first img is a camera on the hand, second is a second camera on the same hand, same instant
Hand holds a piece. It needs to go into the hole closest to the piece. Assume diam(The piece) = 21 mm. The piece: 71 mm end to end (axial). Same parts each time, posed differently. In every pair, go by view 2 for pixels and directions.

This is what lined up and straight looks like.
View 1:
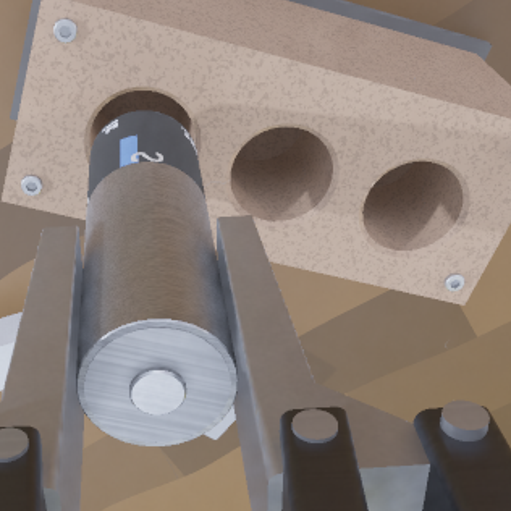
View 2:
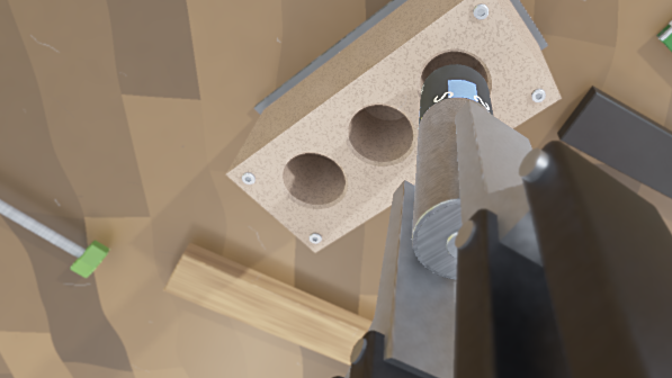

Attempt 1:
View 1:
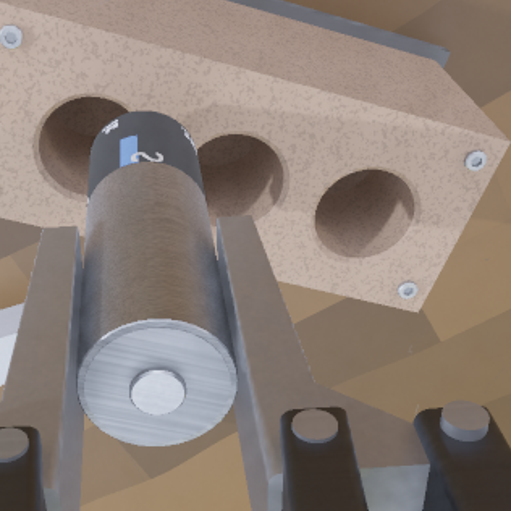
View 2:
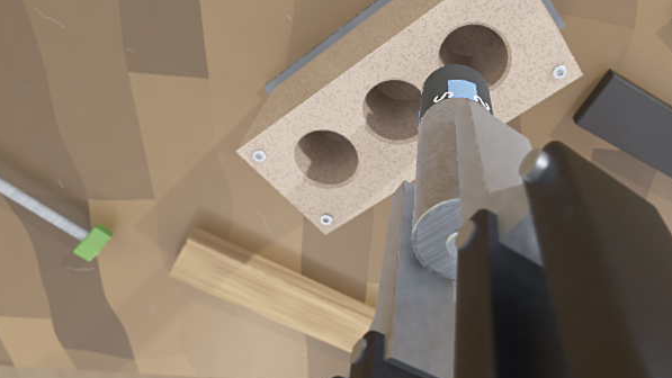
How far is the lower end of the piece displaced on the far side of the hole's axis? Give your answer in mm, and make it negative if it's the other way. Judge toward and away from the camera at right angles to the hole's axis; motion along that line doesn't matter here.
+8.0

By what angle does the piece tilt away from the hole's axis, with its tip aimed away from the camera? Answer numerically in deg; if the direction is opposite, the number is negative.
0
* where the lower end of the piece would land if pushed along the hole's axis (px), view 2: (454, 86)
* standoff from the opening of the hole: 7.8 mm

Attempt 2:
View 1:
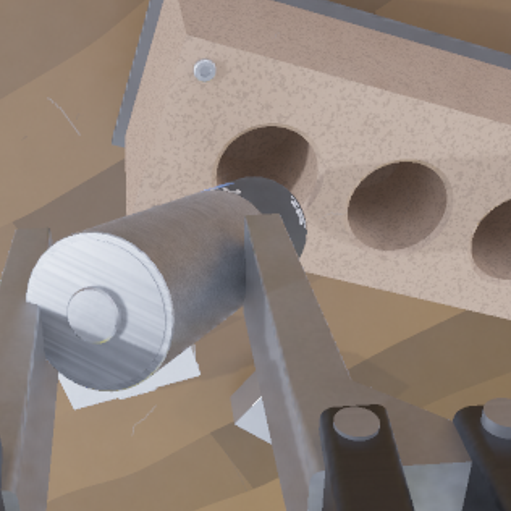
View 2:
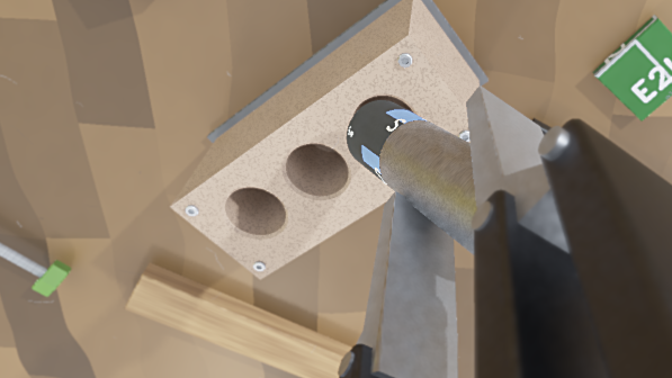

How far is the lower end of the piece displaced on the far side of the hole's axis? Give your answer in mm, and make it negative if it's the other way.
-5.8

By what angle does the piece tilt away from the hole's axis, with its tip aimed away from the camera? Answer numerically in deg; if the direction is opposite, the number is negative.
+16
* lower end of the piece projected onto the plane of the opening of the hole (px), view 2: (383, 110)
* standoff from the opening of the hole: 16.1 mm
